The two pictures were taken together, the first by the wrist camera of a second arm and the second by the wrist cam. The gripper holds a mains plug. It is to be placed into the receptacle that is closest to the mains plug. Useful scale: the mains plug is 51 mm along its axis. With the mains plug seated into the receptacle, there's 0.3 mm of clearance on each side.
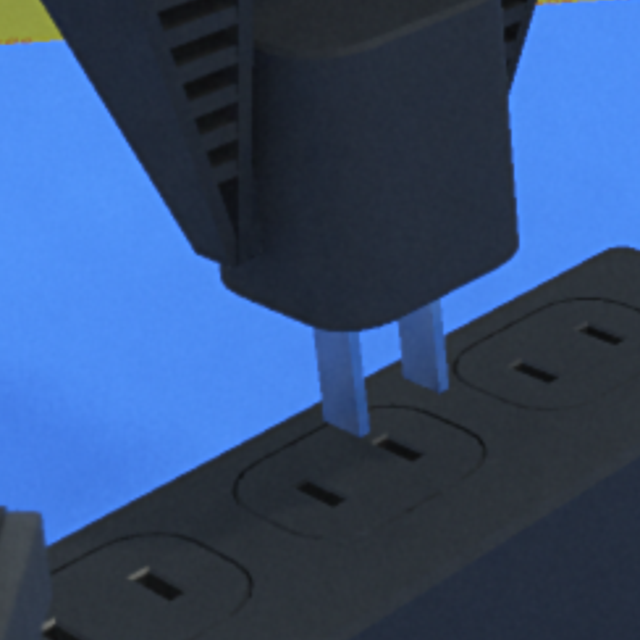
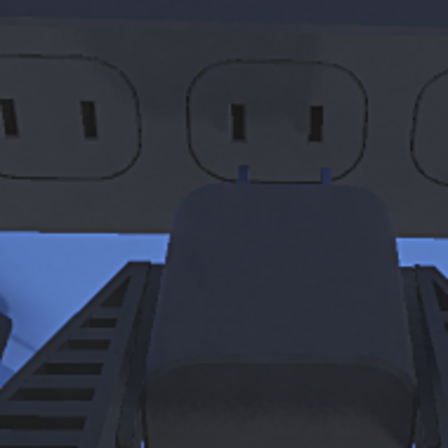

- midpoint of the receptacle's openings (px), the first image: (360, 469)
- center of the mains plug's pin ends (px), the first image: (387, 407)
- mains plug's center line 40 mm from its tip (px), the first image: (353, 91)
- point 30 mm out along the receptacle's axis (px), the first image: (335, 245)
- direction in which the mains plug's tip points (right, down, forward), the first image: [0.04, 0.90, 0.43]
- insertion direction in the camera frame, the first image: [0.04, 0.90, 0.43]
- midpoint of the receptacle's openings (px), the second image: (277, 124)
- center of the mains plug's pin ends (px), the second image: (284, 181)
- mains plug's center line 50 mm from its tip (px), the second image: (279, 435)
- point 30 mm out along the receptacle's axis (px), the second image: (273, 239)
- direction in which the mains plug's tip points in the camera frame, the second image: [-0.03, -0.54, 0.84]
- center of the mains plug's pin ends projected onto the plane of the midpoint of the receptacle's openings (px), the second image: (285, 148)
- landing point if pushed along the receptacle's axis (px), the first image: (394, 476)
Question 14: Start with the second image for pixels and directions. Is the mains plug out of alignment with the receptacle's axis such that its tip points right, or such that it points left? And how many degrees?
0°
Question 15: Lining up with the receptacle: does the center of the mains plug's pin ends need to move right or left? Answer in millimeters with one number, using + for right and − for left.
-1.4
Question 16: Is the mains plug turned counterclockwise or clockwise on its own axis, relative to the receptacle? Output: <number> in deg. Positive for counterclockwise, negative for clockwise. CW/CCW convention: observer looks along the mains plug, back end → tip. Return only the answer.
0
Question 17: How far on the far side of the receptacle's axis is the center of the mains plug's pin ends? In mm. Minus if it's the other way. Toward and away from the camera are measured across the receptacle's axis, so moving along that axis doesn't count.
4.6
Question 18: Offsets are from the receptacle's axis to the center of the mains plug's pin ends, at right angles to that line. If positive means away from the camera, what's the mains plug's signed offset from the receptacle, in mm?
+4.6 mm
